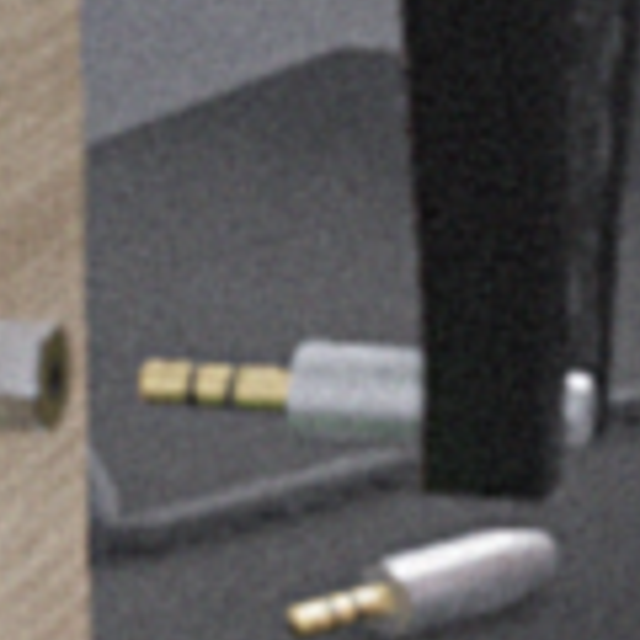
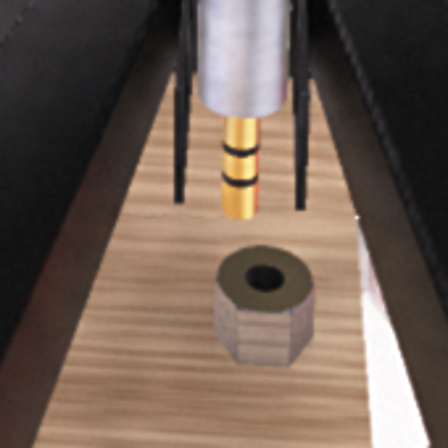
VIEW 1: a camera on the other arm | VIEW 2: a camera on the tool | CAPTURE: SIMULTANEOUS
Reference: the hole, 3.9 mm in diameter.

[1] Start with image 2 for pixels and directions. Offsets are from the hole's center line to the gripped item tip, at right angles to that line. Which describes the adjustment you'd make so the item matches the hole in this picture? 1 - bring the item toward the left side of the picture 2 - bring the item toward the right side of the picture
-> 2
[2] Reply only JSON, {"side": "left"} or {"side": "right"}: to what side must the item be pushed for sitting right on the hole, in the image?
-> {"side": "right"}
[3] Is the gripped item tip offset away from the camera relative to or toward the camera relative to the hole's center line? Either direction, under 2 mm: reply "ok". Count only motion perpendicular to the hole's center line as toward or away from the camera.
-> ok
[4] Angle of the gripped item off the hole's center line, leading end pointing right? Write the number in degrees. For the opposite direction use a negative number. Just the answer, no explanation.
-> 0.0
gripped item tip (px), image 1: x=144, y=383
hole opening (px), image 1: x=54, y=379
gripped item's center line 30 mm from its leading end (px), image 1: x=489, y=407
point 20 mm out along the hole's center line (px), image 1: x=278, y=395
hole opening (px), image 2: x=264, y=278
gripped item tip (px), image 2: x=239, y=212
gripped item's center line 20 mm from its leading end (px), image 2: x=243, y=36
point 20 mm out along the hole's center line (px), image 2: x=270, y=107
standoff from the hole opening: 7.3 mm
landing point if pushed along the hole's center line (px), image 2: x=237, y=272
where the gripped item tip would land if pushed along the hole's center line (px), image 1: x=64, y=377
